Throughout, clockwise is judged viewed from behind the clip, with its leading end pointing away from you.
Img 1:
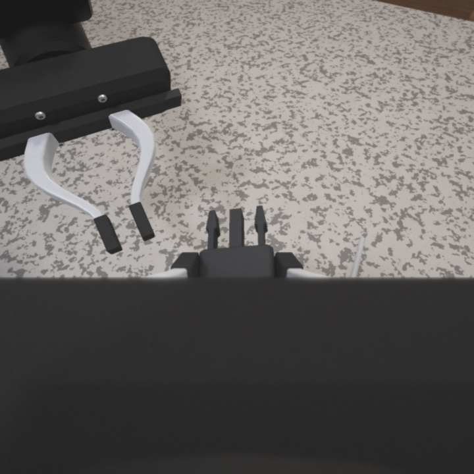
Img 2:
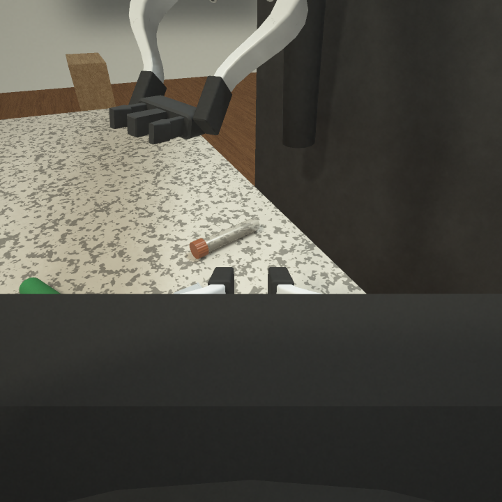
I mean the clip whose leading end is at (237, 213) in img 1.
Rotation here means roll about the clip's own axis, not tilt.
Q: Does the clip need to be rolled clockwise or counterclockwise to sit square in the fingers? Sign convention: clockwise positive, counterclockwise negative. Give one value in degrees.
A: 10
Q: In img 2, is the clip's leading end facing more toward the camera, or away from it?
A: Toward
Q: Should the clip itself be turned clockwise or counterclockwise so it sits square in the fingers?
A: Clockwise
